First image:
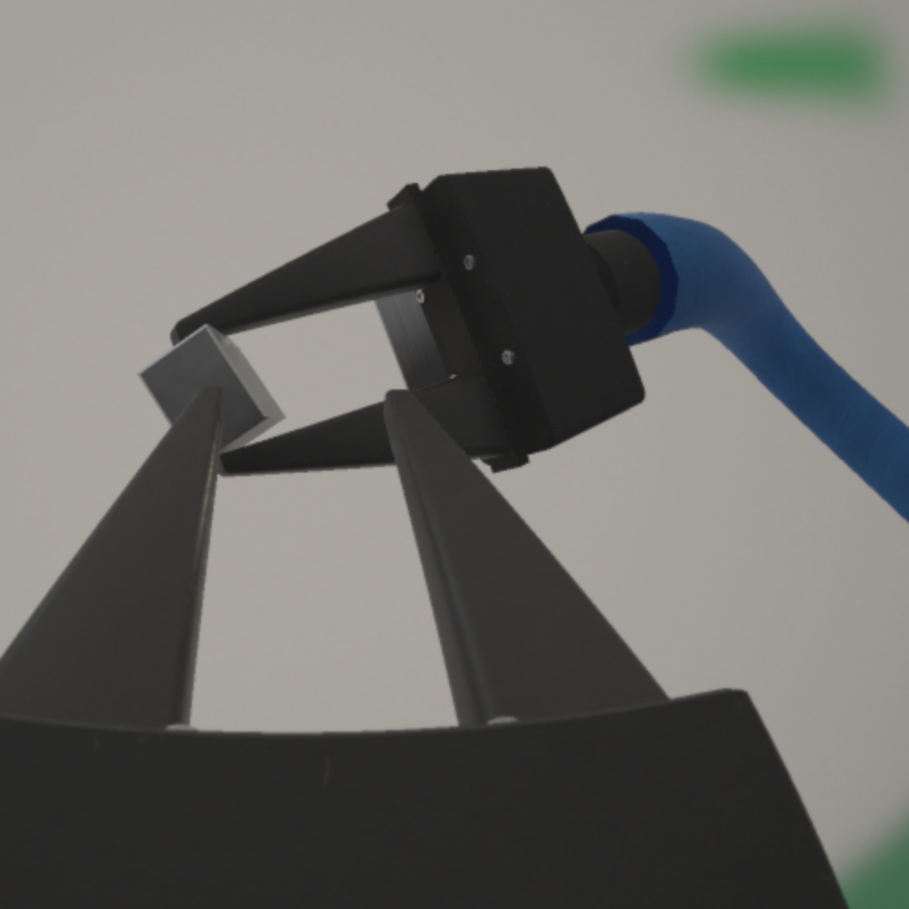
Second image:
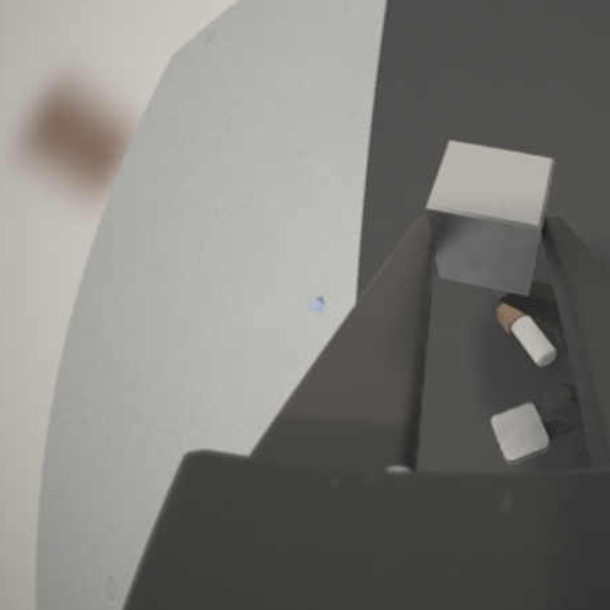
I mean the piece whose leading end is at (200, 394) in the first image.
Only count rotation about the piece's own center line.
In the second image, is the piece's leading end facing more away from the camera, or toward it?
away
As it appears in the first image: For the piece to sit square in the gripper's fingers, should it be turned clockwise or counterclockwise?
clockwise
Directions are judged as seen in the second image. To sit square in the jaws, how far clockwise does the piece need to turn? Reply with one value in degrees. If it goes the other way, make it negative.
-14
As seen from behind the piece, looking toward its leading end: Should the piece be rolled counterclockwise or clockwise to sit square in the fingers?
counterclockwise
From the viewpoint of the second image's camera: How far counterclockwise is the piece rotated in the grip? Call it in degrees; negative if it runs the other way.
-14
